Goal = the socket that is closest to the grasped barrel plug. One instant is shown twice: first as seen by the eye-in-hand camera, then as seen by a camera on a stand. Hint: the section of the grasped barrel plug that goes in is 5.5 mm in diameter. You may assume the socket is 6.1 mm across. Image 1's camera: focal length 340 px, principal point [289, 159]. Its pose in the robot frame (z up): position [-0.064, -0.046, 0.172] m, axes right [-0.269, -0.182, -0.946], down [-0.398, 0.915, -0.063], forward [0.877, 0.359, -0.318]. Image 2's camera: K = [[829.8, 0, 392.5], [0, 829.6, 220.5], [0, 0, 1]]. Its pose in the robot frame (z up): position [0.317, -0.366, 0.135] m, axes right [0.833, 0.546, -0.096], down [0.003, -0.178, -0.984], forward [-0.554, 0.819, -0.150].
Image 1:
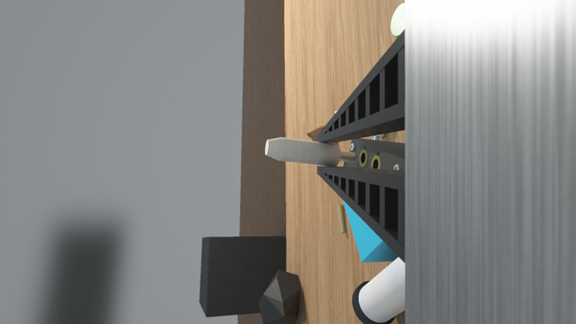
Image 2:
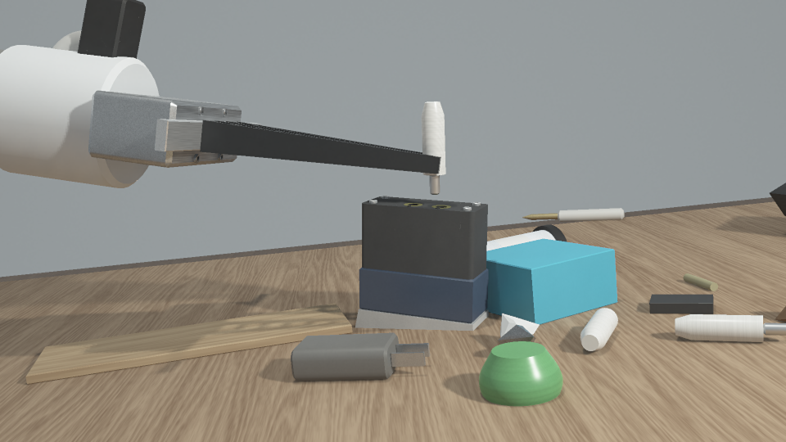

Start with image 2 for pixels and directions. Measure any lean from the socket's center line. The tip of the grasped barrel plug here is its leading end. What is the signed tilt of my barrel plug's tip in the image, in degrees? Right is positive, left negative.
2.4°
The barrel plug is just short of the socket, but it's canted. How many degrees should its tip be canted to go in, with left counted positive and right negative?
+2.4°
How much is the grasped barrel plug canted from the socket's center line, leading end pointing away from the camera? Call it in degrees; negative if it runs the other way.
0.7
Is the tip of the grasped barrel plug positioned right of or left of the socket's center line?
Left
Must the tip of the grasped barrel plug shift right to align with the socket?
Yes
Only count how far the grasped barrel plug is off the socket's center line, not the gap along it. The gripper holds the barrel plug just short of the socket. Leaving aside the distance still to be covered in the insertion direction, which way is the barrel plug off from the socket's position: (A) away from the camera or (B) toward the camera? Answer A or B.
A
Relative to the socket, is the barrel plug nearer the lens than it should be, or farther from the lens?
Farther
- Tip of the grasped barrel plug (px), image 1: [354, 157]
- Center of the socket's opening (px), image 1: [363, 158]
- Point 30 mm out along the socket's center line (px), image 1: [311, 153]
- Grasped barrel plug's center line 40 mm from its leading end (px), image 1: [283, 149]
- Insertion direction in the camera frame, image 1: [0.97, 0.09, 0.22]
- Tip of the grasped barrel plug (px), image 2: [435, 194]
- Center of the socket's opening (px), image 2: [441, 206]
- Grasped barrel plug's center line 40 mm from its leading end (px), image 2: [432, 119]
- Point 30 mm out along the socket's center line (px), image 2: [442, 150]
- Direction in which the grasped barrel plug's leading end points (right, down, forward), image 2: [0.04, 0.98, 0.20]
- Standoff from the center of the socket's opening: 6.6 mm
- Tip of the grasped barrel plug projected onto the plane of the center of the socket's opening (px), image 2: [434, 206]
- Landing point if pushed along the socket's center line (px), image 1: [365, 158]
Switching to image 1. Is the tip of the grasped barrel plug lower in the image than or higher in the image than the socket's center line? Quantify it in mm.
Lower, 0.3 mm
